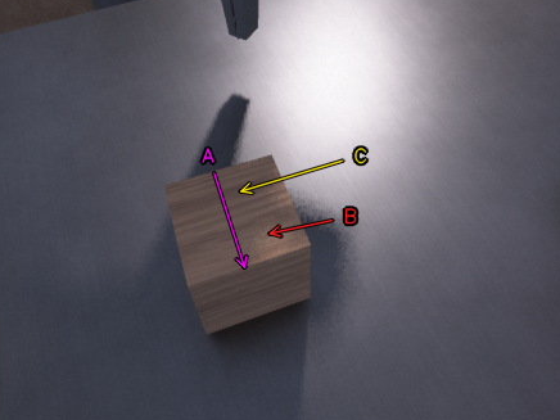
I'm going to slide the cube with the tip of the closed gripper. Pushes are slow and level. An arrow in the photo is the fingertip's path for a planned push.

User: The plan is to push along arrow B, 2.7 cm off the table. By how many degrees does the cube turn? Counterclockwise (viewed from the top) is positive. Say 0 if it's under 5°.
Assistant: 0
